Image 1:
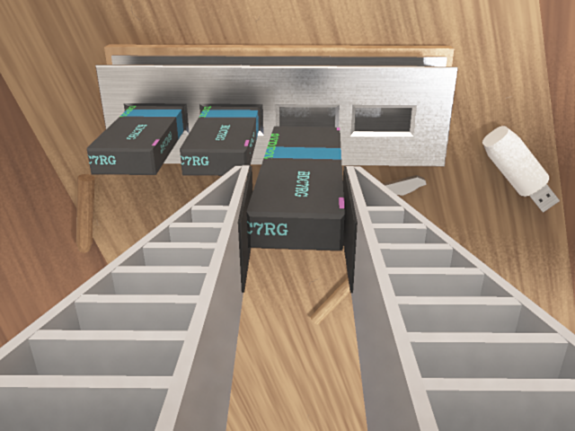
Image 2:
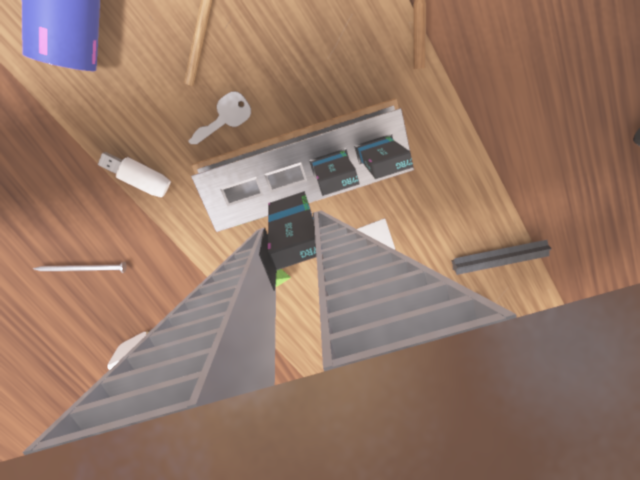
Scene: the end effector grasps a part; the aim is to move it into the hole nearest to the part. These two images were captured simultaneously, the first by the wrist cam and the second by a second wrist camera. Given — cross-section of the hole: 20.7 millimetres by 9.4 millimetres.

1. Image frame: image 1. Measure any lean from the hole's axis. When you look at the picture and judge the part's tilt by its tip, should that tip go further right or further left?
The tip should go further left.
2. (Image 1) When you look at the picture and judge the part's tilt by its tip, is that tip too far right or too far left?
The tip is too far right.
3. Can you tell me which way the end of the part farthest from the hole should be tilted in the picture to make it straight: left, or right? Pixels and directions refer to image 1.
Right
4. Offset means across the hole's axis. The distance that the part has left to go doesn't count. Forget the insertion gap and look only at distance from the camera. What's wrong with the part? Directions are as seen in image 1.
Too close to the camera.
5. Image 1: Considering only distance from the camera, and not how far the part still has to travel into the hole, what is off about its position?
It is too close to the camera
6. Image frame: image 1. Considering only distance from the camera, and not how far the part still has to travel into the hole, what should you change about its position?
Move it farther from the camera
